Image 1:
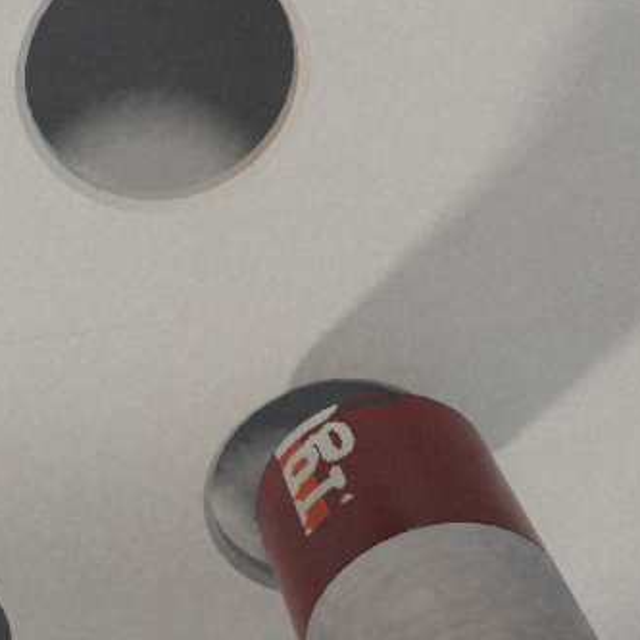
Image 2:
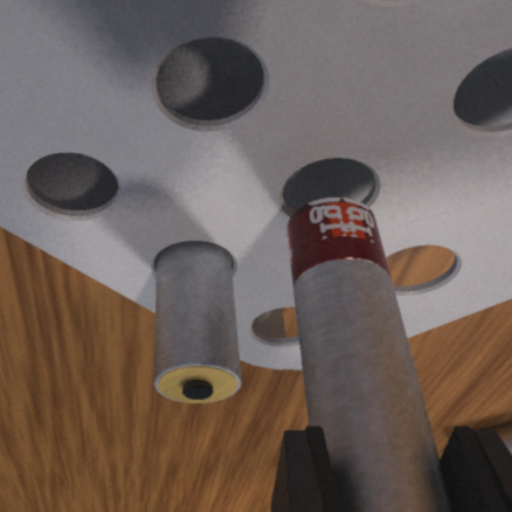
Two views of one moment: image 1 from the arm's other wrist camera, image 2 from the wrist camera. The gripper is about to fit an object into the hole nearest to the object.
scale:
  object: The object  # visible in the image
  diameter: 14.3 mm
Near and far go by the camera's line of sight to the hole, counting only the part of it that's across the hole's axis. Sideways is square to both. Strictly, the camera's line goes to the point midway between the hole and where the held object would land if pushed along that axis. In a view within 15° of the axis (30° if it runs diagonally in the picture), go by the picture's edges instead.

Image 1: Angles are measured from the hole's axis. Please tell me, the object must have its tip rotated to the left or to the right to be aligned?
To the right.

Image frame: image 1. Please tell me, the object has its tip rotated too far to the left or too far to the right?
Too far to the left.

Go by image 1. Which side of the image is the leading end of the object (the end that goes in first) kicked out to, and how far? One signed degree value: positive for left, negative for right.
2°

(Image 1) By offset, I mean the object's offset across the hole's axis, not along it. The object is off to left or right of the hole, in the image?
Right

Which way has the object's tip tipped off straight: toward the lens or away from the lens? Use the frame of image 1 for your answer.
Toward the lens, by 3°.

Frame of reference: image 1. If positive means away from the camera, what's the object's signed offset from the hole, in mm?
-2.3 mm
